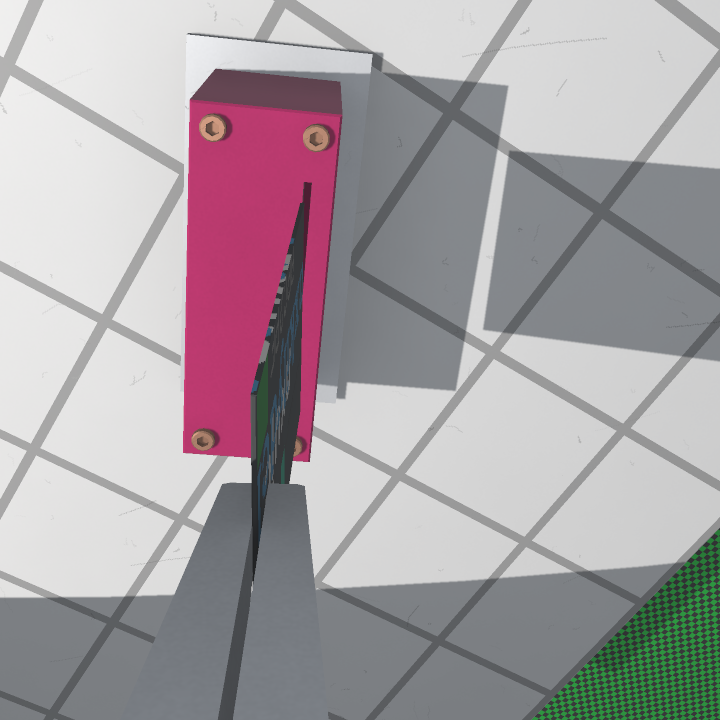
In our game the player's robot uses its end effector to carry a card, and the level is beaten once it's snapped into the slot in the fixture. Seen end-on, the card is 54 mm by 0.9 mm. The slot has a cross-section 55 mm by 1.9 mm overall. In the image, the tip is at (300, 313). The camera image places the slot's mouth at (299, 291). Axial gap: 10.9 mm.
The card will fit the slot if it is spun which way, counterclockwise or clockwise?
clockwise
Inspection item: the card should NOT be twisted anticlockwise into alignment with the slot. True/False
True
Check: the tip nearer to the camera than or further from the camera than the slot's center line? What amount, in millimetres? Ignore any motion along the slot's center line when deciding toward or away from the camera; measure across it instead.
further, 1.1 mm
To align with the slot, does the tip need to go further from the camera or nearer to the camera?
nearer
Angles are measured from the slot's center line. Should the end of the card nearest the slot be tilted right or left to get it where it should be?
left
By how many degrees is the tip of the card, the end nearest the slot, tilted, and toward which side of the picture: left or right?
3° to the right
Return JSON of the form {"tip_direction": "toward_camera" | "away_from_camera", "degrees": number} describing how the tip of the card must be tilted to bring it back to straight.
{"tip_direction": "away_from_camera", "degrees": 2}
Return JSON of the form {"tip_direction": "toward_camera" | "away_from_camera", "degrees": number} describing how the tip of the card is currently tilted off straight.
{"tip_direction": "toward_camera", "degrees": 2}
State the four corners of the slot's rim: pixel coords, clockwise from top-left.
(303, 183), (311, 184), (295, 388), (287, 387)
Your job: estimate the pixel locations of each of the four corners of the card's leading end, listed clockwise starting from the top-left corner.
(300, 208), (304, 208), (300, 406), (296, 406)
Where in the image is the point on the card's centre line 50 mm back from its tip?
(279, 424)
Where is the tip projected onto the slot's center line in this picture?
(297, 308)
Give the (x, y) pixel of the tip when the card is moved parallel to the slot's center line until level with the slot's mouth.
(301, 295)
